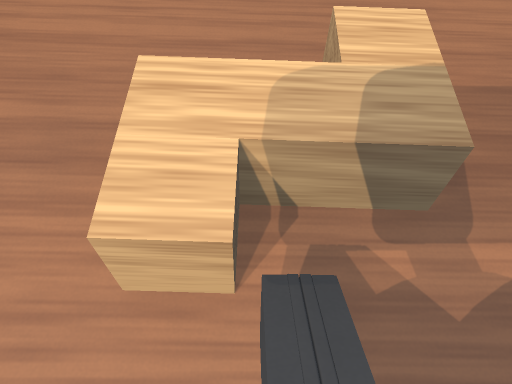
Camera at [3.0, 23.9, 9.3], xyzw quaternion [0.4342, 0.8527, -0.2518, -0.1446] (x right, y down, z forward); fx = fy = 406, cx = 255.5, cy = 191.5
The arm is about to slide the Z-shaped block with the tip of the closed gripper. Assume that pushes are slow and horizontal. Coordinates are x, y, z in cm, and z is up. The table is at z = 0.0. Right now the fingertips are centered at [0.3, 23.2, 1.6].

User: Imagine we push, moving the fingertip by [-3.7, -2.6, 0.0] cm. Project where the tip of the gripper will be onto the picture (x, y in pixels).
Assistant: [287, 130]

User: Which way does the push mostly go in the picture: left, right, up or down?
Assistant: up

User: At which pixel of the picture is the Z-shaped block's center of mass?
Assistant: [288, 135]

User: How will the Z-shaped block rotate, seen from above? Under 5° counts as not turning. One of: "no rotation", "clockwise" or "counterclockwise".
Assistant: no rotation

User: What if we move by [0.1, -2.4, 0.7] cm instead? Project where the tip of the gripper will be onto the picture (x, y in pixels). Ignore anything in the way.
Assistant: [194, 222]
